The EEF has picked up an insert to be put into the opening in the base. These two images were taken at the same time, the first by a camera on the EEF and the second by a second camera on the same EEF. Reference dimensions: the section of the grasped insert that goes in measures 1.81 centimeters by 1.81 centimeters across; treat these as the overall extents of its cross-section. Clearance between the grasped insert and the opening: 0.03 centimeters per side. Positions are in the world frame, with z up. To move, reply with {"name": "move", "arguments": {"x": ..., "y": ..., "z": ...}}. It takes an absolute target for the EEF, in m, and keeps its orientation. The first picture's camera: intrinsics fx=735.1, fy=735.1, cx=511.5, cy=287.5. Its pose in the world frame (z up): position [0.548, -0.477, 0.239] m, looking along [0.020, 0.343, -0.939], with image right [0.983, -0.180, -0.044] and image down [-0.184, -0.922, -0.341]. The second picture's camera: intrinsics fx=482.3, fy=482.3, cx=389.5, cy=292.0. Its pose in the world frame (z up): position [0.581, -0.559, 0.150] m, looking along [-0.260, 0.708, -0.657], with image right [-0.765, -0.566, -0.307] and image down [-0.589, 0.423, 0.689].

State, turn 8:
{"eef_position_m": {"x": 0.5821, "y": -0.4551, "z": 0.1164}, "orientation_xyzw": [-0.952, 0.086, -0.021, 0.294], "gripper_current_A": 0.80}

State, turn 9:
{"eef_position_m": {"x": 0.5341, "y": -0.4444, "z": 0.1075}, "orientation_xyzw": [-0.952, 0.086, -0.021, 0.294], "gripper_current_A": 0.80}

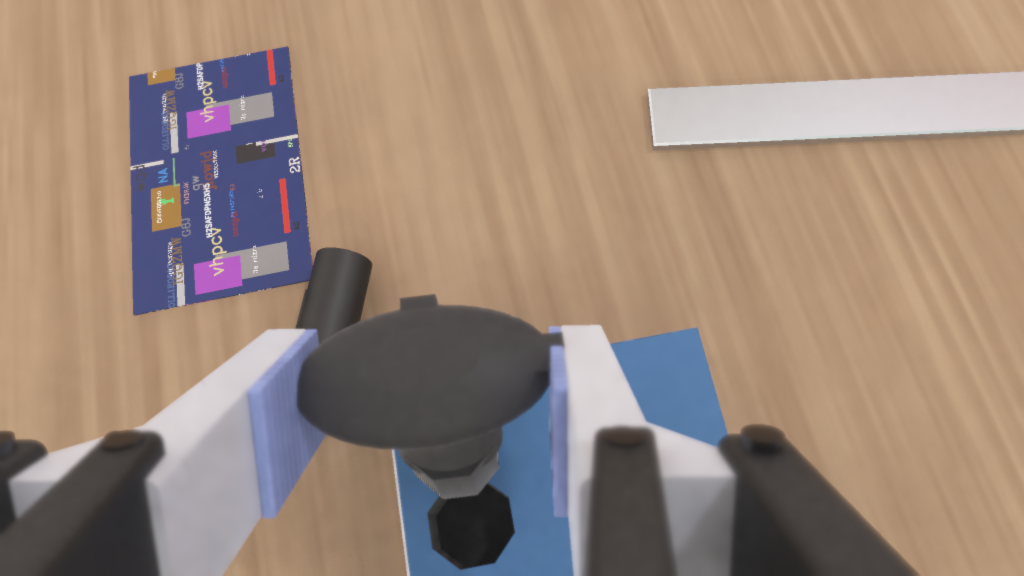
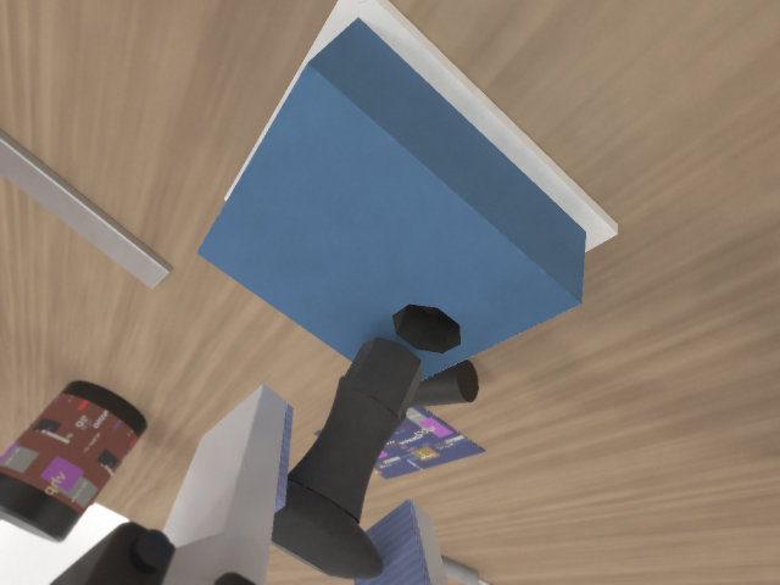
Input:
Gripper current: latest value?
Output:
0.80 A
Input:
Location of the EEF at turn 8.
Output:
{"x": 0.5821, "y": -0.4551, "z": 0.1164}
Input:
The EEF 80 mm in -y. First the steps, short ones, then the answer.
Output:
Now at {"x": 0.5341, "y": -0.4444, "z": 0.1075}
Move by {"x": 0.0000, "y": -0.0800, "z": 0.0000}
x: 0.5341 + 0.0000 = 0.5341
y: -0.4444 - 0.0800 = -0.5244
z: 0.1075 + 0.0000 = 0.1075
=> {"name": "move", "arguments": {"x": 0.5341, "y": -0.5244, "z": 0.1075}}
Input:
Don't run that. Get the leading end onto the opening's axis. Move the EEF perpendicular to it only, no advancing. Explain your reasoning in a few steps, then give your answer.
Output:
Now at {"x": 0.5341, "y": -0.4444, "z": 0.1075}
Move by {"x": 0.0003, "y": -0.0141, "z": 0.0000}
x: 0.5341 + 0.0003 = 0.5344
y: -0.4444 - 0.0141 = -0.4585
z: 0.1075 + 0.0000 = 0.1075
=> {"name": "move", "arguments": {"x": 0.5344, "y": -0.4585, "z": 0.1075}}
